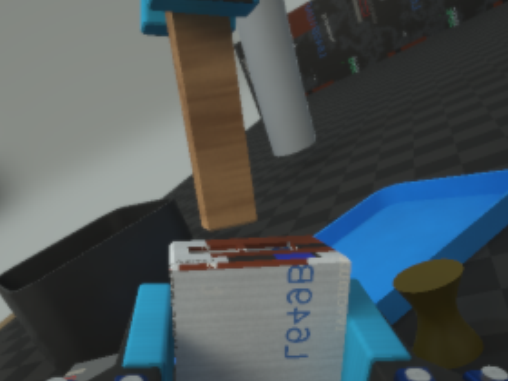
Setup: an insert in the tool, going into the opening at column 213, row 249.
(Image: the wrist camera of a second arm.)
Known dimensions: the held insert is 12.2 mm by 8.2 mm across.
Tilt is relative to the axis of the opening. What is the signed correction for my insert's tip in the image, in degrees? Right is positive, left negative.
-8°

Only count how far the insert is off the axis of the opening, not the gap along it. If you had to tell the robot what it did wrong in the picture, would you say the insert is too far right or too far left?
I'd say it's too far right.

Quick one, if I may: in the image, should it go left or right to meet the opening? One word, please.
left
